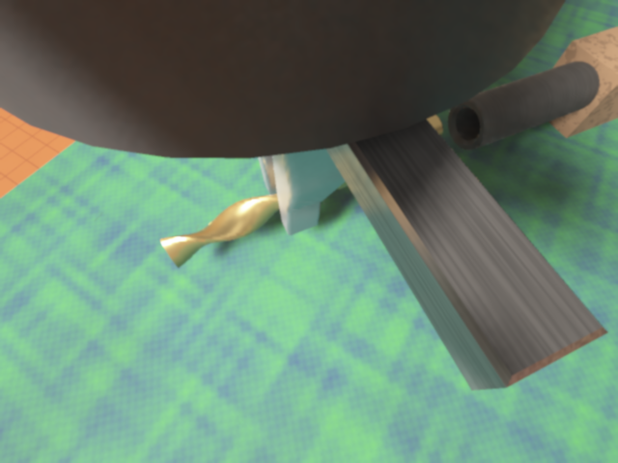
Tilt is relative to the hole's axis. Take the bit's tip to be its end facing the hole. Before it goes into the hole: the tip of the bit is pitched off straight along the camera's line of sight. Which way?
Away from the lens
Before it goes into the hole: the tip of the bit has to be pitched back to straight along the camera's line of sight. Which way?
Toward the lens
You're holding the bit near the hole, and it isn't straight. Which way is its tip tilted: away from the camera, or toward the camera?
away
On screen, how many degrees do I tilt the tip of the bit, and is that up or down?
6°, down
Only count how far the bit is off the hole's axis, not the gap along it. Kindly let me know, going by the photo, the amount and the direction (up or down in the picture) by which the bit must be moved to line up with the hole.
Down, 3.3 mm
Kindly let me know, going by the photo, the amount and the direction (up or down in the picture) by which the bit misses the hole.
Up, 3.3 mm
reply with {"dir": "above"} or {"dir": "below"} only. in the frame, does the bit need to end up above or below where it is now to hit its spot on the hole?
{"dir": "below"}
